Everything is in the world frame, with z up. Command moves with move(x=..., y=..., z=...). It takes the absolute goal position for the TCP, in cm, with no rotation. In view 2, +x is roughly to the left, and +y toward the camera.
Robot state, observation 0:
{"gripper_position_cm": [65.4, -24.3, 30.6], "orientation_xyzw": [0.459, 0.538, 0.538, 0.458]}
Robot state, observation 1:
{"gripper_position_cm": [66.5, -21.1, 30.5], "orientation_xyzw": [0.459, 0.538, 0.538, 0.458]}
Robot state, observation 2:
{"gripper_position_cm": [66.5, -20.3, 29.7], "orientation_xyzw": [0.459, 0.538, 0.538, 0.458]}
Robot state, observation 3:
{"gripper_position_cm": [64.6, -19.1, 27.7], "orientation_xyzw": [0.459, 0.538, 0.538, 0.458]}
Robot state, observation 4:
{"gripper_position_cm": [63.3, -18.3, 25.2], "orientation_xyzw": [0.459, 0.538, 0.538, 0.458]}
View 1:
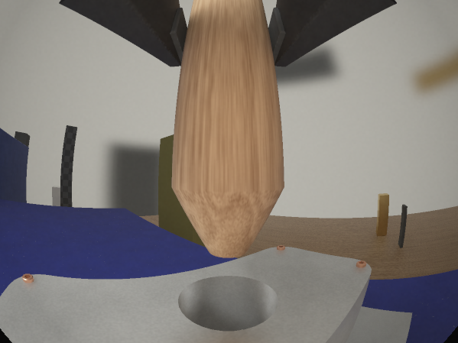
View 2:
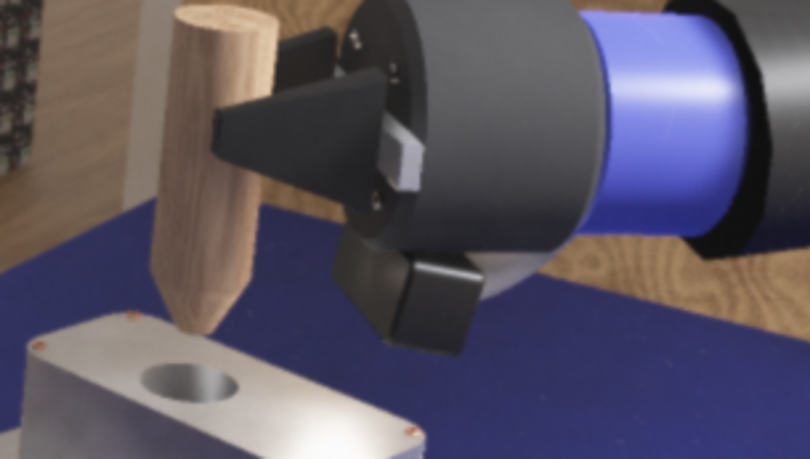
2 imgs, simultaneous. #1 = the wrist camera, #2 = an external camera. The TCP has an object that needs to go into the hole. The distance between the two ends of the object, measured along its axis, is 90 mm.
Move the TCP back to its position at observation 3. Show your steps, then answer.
Now at [63.3, -18.3, 25.2]
Move by [1.3, -0.8, 2.5]
x: 63.3 + 1.3 = 64.6
y: -18.3 - 0.8 = -19.1
z: 25.2 + 2.5 = 27.7
Answer: move(x=64.6, y=-19.1, z=27.7)
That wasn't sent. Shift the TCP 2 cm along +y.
move(x=63.3, y=-16.3, z=25.2)
